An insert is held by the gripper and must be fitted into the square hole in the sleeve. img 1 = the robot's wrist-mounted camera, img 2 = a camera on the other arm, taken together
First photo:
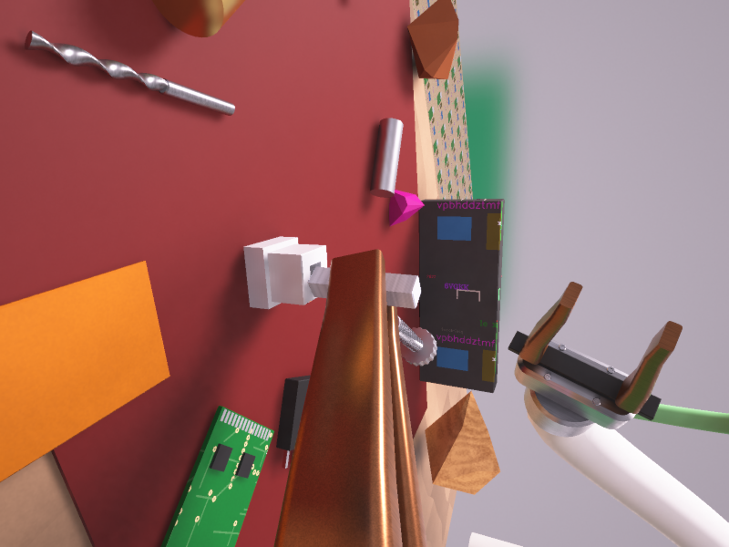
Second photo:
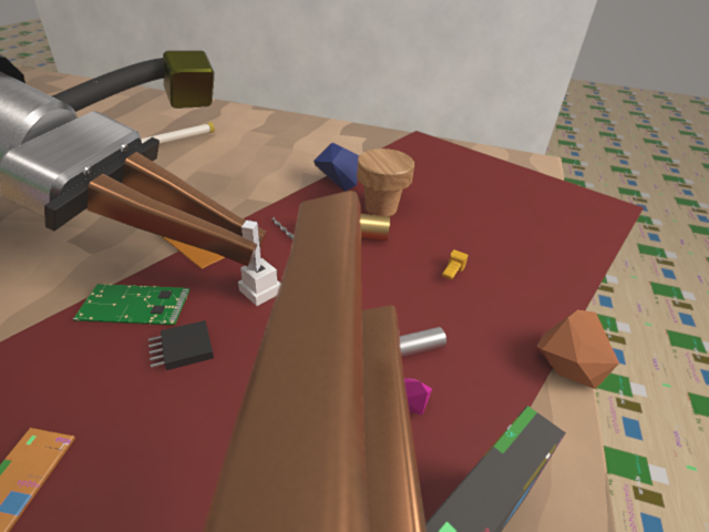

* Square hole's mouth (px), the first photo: (316, 274)
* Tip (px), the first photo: (314, 281)
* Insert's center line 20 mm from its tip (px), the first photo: (371, 287)
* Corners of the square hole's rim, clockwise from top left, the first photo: (309, 265), (320, 261), (322, 282), (311, 287)
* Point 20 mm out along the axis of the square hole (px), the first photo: (372, 278)
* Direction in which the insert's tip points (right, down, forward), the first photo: [-0.93, -0.09, 0.36]
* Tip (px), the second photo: (254, 267)
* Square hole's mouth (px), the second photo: (258, 268)
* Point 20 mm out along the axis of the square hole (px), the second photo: (256, 243)
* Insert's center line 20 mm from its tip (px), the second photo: (251, 243)
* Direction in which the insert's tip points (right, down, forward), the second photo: [-0.06, 0.76, 0.65]
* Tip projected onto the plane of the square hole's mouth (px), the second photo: (254, 267)
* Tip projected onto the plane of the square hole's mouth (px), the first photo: (313, 281)

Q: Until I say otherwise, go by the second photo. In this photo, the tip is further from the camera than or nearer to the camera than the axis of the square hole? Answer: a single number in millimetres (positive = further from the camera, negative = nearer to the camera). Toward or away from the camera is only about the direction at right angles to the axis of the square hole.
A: 1

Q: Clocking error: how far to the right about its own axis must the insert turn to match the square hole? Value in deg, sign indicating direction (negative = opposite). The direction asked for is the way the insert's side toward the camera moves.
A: -33.1

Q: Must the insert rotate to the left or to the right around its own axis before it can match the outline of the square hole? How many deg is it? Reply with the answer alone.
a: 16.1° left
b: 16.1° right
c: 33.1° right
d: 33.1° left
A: d

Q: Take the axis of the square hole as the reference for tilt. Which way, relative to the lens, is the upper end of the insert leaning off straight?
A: Toward the lens

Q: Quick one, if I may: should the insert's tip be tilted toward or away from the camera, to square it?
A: Toward
